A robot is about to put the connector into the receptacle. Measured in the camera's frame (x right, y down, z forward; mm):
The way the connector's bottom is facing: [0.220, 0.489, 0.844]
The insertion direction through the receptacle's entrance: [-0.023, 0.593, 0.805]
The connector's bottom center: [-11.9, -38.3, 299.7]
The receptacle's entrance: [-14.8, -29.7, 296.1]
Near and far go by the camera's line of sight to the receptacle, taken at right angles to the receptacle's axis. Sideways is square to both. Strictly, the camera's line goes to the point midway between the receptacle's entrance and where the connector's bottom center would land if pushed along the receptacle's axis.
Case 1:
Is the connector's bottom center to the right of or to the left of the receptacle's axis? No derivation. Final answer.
Right
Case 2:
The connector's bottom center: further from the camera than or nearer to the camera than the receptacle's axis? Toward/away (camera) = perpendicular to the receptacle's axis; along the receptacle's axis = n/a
Further
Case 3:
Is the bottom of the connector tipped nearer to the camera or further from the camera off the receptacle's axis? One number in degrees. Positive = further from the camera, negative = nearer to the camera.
6
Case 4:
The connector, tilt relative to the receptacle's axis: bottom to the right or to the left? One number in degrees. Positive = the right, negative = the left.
14
